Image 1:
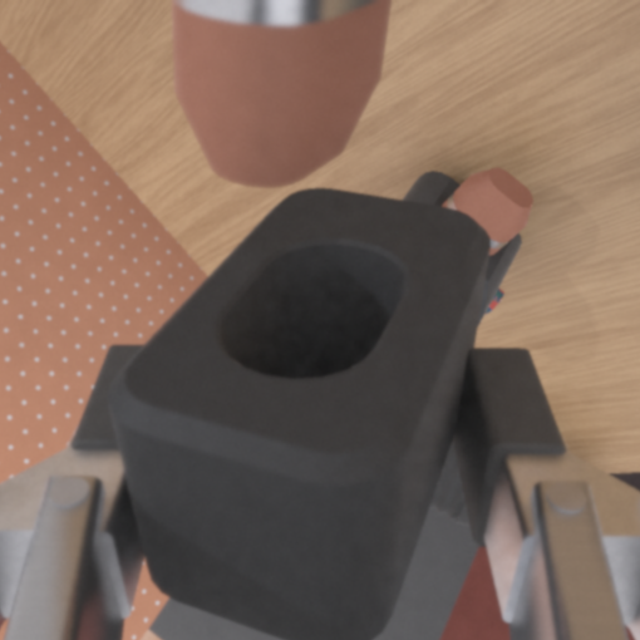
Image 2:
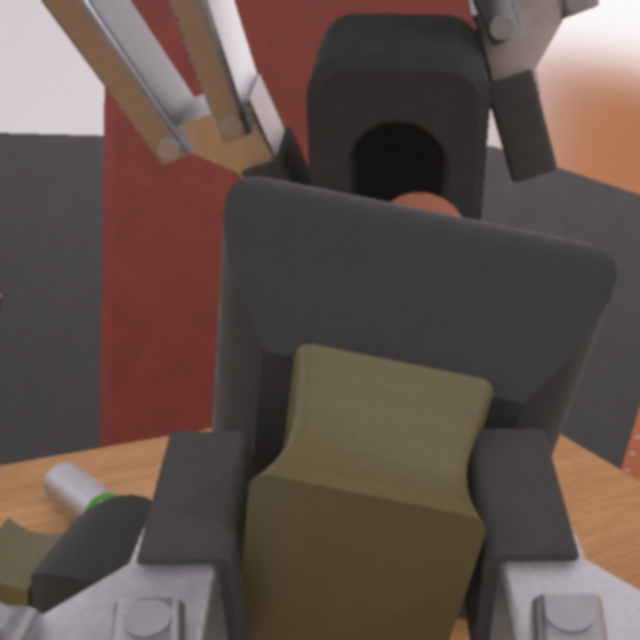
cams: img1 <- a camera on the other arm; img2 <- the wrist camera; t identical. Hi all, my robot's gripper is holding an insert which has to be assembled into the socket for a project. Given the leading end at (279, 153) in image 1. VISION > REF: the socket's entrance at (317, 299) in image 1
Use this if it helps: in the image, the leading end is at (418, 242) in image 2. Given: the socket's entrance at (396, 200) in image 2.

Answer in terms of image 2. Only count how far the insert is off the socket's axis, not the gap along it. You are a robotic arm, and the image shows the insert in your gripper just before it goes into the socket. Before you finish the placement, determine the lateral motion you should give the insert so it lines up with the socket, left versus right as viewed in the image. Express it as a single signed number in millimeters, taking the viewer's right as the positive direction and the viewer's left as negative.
-4.6 mm

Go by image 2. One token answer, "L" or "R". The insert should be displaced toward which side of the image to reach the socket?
L

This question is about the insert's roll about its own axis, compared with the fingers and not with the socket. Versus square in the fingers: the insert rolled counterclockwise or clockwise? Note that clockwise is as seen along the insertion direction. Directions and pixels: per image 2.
Clockwise
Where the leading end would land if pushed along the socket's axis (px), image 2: (419, 201)
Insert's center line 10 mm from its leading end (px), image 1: (285, 65)
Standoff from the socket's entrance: 19.1 mm
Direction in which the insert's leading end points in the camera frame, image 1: [-0.09, 0.78, 0.62]
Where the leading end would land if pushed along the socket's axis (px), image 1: (284, 292)

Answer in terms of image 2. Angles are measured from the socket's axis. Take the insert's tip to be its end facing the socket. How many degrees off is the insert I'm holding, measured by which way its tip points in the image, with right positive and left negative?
5.0°

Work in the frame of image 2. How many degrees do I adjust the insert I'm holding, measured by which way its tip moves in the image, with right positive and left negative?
-5.0°

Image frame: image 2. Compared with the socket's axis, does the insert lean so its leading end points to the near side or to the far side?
Near side

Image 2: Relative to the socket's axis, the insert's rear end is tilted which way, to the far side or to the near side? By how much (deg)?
1.7 deg to the far side
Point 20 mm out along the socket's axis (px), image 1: (316, 152)
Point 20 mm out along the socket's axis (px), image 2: (394, 244)

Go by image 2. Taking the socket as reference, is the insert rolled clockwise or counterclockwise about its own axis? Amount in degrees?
8.6 deg clockwise
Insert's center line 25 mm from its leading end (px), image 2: (405, 312)
